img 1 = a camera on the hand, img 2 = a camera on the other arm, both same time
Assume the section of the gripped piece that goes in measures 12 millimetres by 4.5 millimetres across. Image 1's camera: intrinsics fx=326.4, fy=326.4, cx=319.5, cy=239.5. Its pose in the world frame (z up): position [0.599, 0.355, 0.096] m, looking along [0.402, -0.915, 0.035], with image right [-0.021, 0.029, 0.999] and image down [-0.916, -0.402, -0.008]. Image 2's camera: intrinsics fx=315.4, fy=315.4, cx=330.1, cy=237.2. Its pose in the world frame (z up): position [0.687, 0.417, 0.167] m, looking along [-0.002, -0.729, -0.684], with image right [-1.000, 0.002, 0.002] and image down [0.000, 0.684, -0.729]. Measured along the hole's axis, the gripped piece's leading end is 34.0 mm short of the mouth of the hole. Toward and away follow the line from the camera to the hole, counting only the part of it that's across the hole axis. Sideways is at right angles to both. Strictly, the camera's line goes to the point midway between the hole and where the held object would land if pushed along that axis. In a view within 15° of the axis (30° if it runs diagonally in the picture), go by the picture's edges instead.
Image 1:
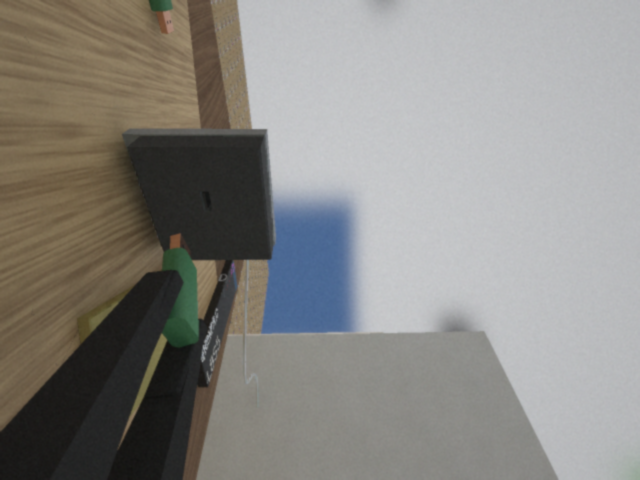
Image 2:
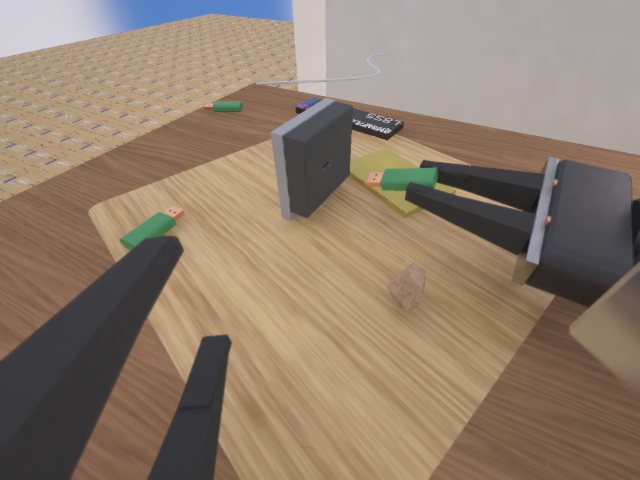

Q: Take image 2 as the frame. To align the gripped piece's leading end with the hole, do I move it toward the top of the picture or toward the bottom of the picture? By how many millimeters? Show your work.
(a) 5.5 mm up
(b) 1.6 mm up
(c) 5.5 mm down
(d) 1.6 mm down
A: Tip at (368, 179), hole at (327, 164)
Gap along the axis ≈ 34.0 mm
Pushed straight in, it lands at (328, 167)
Its miss has a component of 2.1 px toward the bottom of the picture
Scale that way ≈ 1.32 px/mm
Offset = 2.1 / 1.32 = 1.6 mm
Answer: b
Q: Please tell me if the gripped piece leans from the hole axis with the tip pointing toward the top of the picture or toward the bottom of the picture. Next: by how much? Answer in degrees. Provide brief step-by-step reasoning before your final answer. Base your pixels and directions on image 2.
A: Tip at (368, 179)
30 mm back along its center line: (408, 179)
If it were straight, that would be at (407, 191)
The difference has a component of 11.7 px toward the top of the picture
At about 1.46 px/mm, that's 11.7 / 1.46 = 8.0 mm
Its tail end leans asin(8.0 / 30) = 15° that way, so its tip points toward the bottom of the picture
Answer: 15° down
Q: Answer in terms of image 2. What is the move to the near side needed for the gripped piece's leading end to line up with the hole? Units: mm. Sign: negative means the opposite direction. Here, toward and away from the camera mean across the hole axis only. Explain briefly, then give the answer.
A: Image 2: tip at (368, 179), hole at (327, 164)
Image 1: tip at (180, 243), hole at (206, 201)
Let g be the gap along the axis, d the offset away from image 2's camera, and s the offset downward in image 2
s ≈ 1.6 mm
In image 2 it looks 32.4 mm out along the axis: 0.9 g + 0.43 d = 32.4
In image 1 it looks 22.4 mm out along the axis: 0.56 g + 0.83 d - 0.04 s = 22.4
Solving: g = 34.0 mm, d = 4.1 mm
Answer: 4.1
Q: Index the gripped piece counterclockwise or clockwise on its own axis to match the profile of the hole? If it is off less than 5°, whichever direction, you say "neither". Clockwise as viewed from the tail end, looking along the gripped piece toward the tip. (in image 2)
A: Clockwise
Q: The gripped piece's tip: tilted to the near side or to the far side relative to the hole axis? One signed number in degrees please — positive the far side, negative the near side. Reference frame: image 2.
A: 3
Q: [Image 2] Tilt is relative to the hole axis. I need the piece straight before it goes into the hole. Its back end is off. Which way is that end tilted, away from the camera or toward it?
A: Toward the camera.
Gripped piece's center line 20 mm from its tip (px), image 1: (180, 275)
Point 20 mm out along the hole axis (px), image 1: (196, 222)
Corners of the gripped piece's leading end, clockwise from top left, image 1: (170, 235), (180, 233), (190, 251), (181, 254)
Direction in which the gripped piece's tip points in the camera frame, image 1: [-0.28, -0.65, 0.70]
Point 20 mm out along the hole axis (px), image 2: (350, 171)
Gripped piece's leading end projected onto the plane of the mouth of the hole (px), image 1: (200, 205)
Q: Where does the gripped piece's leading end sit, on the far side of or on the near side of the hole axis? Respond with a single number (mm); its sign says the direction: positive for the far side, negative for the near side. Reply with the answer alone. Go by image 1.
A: 4.0
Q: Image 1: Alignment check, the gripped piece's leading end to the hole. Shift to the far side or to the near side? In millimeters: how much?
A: 4.0 mm to the near side
